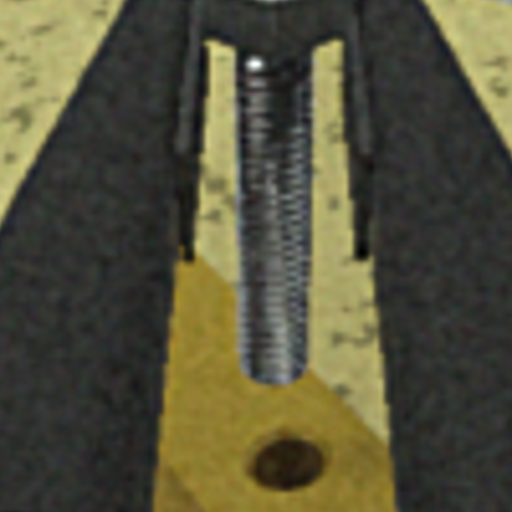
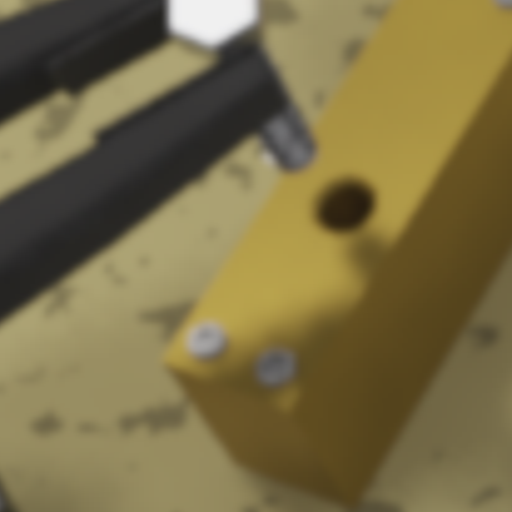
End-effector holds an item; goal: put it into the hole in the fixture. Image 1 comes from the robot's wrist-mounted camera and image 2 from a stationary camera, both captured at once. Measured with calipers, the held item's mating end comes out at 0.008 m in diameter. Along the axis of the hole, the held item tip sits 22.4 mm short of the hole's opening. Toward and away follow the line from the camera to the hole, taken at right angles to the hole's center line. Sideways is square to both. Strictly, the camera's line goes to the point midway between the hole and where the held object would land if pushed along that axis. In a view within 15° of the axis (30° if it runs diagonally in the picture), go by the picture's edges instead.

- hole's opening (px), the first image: x=287, y=458
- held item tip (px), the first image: x=274, y=364
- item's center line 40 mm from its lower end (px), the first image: x=274, y=85
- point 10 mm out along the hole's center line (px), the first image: x=277, y=412
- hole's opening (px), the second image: x=344, y=204
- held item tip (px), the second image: x=294, y=152
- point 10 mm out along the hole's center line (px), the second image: x=327, y=175
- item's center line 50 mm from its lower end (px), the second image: x=219, y=16
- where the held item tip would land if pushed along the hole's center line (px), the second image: x=332, y=219
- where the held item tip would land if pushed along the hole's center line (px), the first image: x=297, y=475
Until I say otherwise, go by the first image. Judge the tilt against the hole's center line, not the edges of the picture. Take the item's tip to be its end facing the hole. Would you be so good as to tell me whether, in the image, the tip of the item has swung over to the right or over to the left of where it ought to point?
It has swung 7° over to the left.
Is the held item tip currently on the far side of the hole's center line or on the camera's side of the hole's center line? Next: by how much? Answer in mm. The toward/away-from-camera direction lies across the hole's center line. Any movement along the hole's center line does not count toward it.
camera's side, 3.1 mm
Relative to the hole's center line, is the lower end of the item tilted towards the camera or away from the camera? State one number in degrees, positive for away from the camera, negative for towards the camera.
1
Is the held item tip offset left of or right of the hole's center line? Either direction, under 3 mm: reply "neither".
neither
